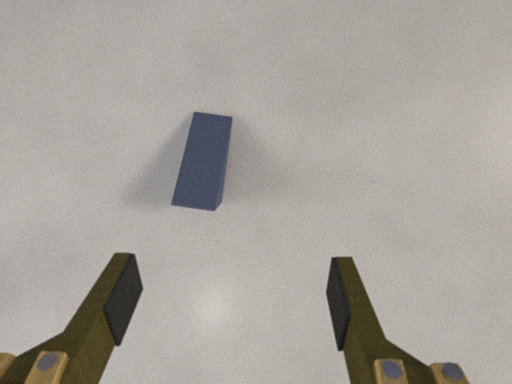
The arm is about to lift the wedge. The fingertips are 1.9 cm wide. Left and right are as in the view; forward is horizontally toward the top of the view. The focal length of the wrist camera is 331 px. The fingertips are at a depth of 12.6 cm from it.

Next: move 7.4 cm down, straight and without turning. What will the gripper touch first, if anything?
Nothing
